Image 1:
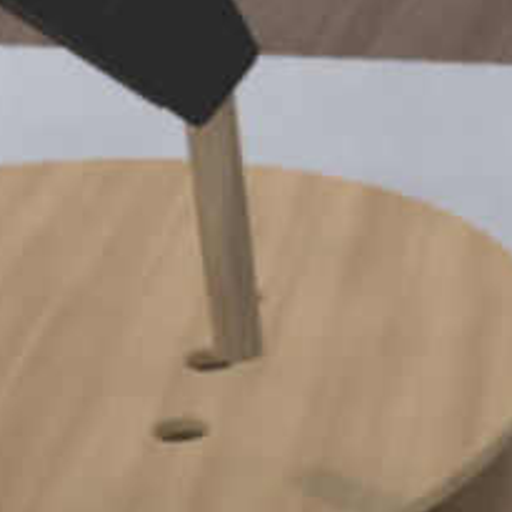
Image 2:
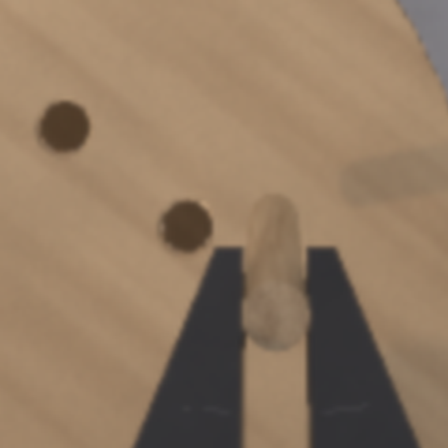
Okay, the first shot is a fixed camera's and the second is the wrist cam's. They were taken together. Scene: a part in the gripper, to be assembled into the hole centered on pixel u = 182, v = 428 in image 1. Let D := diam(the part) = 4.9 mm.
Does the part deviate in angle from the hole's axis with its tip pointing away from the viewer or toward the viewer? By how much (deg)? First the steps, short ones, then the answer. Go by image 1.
Tip at [239, 352]
20 mm back along its center line: [215, 152]
If it were straight, that would be at [211, 153]
The difference has a component of 0.3 px away from the viewer
At about 3.63 px/mm, that's 0.3 / 3.63 = 0.1 mm
Its rear end leans asin(0.1 / 20) = 0° that way
Answer: 0 degrees
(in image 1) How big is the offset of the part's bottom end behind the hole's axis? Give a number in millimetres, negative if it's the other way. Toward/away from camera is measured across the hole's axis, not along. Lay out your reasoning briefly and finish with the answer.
Image 1: tip at [239, 352], hole at [182, 428]
Image 2: tip at [273, 218], hole at [186, 228]
Let g be the gap along the axis, d the offset away from image 1's camera, and s the offset to the right in image 1
s ≈ 6.6 mm
In image 1 it looks 6.5 mm out along the axis: 0.91 g + 0.42 d - 0.01 s = 6.5
In image 2 it looks 8.0 mm across the axis (right is positive): -0.99 d + 0.14 s = 8.0
Solving: g = 10.5 mm, d = -7.1 mm
Answer: -7.1
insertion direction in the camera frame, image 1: [0.03, 0.84, 0.54]
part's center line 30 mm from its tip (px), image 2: [275, 292]
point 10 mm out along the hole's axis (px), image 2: [180, 249]
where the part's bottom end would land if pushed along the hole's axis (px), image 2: [273, 198]
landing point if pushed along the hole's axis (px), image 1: [253, 450]
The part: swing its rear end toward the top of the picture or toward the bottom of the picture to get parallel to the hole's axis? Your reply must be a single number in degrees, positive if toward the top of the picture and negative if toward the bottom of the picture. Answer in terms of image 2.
-1
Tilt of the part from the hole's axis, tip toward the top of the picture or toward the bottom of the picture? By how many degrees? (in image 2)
down, 1 degree
